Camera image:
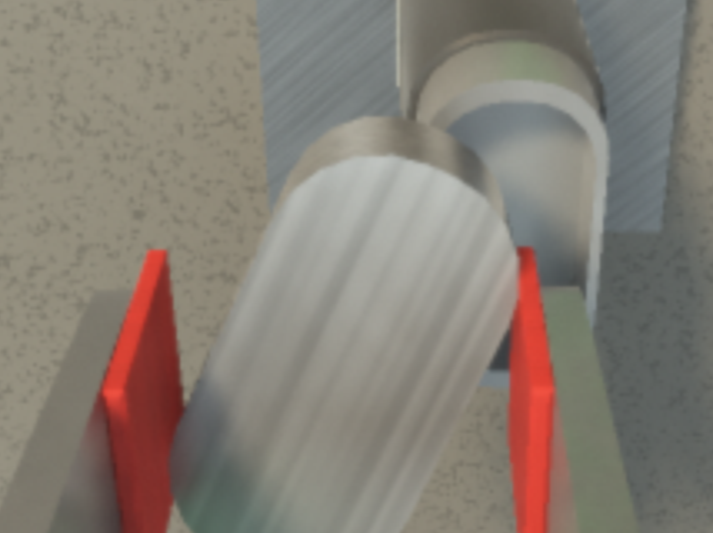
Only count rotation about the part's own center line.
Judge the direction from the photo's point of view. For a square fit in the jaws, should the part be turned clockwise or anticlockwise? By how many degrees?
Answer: anticlockwise, 25.8°

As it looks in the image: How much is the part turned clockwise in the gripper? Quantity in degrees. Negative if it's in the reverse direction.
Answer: 25.8

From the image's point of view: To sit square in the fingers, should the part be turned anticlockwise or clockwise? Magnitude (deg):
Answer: anticlockwise, 25.8°

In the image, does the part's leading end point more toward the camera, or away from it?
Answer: away

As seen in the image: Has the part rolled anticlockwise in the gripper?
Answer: no
